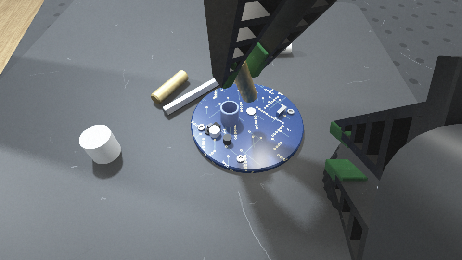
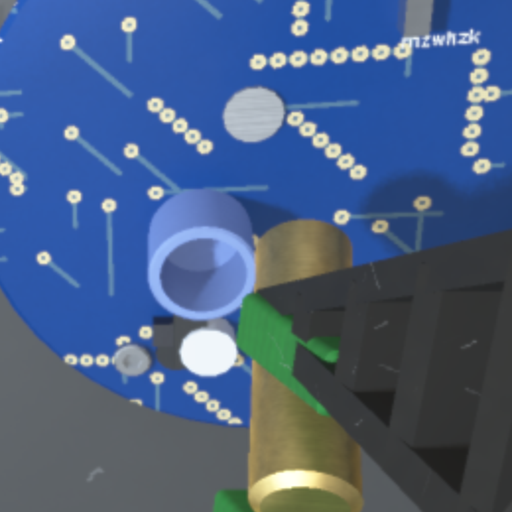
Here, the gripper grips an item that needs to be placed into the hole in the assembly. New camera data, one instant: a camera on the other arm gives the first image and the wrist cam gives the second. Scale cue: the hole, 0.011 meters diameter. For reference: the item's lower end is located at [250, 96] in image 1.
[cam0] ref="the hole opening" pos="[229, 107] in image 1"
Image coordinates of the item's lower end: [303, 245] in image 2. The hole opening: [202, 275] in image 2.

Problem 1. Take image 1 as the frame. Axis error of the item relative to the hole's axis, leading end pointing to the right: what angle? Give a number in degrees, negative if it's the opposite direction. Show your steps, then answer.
Leading end at [250, 96]
20 mm back along its center line: [243, 79]
If it were straight, that would be at [252, 73]
The difference has a component of 9.1 px to the left
At about 1.64 px/mm, that's 9.1 / 1.64 = 5.5 mm
Its rear end leans asin(5.5 / 20) = 16° that way, so its leading end points to the right
Answer: 16

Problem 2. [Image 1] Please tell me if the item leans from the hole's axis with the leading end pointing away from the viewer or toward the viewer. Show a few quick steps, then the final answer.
Leading end at [250, 96]
20 mm back along its center line: [243, 79]
If it were straight, that would be at [252, 73]
The difference has a component of 4.8 px toward the viewer
At about 1.07 px/mm, that's 4.8 / 1.07 = 4.5 mm
Its rear end leans asin(4.5 / 20) = 13° that way, so its leading end points away from the viewer
Answer: away
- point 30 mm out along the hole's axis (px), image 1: [229, 73]
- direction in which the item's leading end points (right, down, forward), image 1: [0.28, 0.41, 0.87]
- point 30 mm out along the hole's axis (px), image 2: [211, 390]
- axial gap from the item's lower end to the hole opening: 11.2 mm
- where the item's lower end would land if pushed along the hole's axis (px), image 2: [293, 209]
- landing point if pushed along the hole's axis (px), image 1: [249, 108]

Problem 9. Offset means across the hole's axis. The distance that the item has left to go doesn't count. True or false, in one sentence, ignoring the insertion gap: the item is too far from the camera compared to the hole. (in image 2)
False, it is not too far from the camera.

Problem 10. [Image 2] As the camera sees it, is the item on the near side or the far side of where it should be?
the near side
